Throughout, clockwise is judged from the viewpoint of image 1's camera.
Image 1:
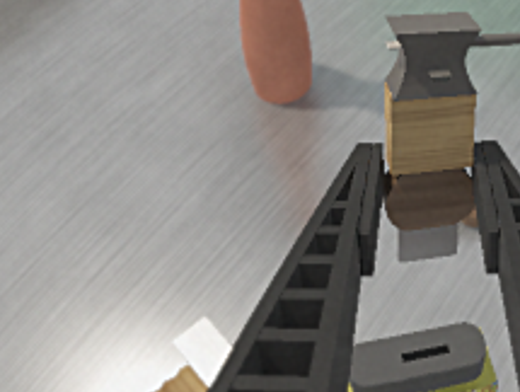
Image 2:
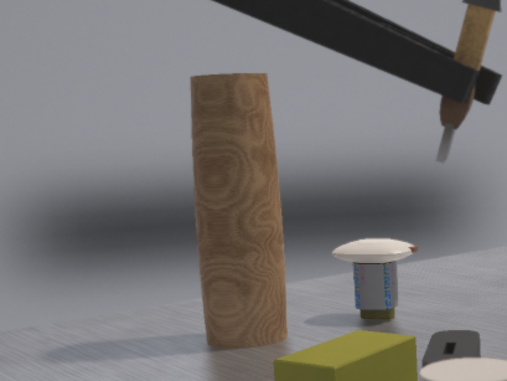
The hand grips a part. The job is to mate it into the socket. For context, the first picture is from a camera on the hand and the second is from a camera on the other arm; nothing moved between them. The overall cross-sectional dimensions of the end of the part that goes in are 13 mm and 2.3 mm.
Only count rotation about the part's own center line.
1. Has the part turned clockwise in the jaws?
no
